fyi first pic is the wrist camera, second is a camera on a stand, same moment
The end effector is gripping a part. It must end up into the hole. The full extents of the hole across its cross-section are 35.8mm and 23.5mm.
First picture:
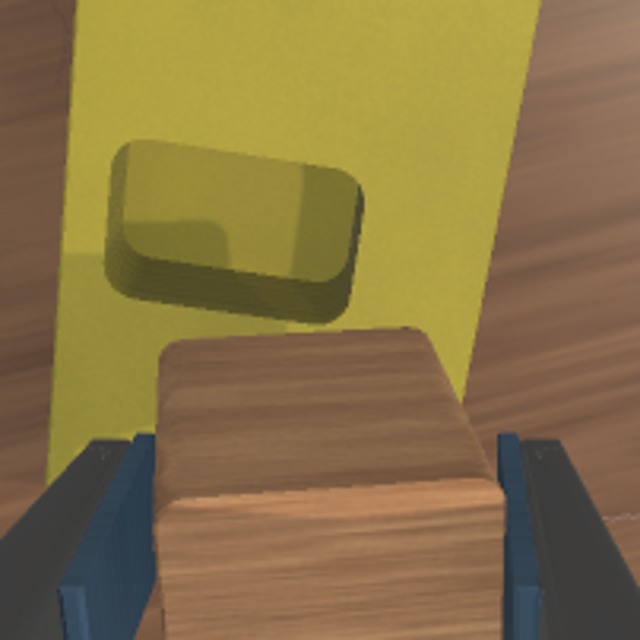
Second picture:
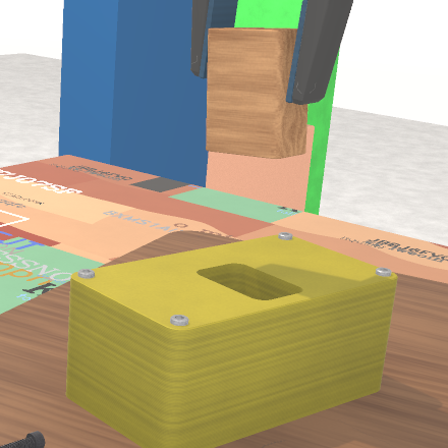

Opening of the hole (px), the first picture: (233, 235)
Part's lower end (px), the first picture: (299, 409)
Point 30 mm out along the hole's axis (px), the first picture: (220, 299)
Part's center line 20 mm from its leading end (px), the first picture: (314, 482)
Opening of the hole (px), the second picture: (249, 280)
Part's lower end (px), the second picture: (255, 152)
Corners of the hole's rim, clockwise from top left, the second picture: (191, 271), (238, 261), (308, 290), (260, 302)
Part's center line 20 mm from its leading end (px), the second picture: (257, 94)
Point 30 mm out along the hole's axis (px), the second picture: (257, 198)
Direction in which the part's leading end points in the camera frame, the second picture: [0.00, 0.96, 0.29]
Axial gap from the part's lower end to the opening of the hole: 43.4 mm
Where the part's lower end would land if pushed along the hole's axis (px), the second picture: (243, 268)
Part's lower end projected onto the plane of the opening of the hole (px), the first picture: (303, 297)
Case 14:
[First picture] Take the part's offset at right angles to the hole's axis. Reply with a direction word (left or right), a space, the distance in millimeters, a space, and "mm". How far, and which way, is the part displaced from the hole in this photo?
right 11.0 mm
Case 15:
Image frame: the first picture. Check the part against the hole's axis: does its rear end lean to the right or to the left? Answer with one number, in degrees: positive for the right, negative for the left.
5
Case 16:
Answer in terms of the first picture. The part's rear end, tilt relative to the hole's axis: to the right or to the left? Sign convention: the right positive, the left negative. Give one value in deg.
5
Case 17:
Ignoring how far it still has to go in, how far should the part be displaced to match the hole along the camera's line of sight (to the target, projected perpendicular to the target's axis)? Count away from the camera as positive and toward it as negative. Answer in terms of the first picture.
-7.9 mm
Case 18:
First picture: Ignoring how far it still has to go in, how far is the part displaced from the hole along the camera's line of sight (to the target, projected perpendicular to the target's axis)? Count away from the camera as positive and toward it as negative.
+7.9 mm
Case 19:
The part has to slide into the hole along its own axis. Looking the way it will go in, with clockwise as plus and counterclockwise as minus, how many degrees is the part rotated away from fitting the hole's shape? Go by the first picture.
-10°
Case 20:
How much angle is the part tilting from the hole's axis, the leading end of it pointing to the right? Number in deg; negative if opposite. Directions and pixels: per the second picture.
4
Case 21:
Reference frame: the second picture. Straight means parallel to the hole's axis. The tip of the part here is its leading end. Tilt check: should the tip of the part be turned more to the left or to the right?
left
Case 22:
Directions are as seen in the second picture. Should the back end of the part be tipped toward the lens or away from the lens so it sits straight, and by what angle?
Toward the lens, 3°
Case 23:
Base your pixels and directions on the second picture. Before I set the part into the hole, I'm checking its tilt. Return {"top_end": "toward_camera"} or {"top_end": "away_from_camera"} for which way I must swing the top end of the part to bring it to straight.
{"top_end": "toward_camera"}
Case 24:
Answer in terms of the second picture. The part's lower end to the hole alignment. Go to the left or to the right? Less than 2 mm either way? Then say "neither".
Right
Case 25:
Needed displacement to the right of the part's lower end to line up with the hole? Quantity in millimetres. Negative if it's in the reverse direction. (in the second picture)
2.5
